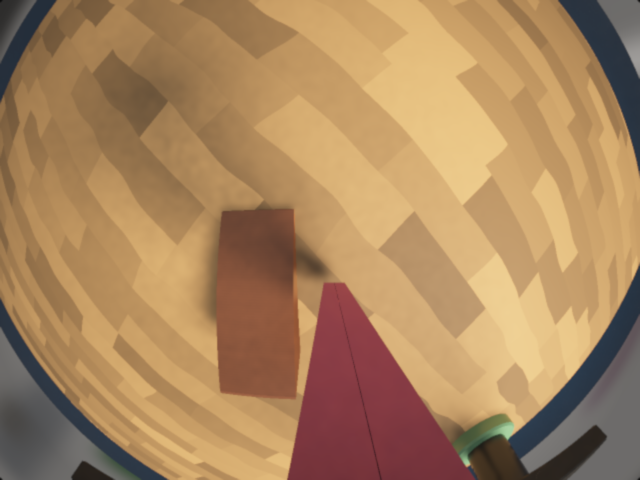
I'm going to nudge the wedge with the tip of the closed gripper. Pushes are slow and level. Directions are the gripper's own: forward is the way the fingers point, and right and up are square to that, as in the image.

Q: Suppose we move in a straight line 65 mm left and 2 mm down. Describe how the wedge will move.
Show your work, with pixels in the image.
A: The push goes from (333, 288) to (223, 288).
In the image, it goes mostly left.
The center of mass is at (259, 319). Projected to the push's height, it's at (261, 315).
The push's line passes above the center of mass.
Pushing left, above the center of mass, turns it counterclockwise.
Answer: It slides, and turns counterclockwise by about 55° (seen from above).

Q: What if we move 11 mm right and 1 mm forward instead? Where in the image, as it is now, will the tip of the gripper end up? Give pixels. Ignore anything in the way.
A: (353, 287)

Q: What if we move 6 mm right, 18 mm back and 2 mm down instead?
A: (348, 306)
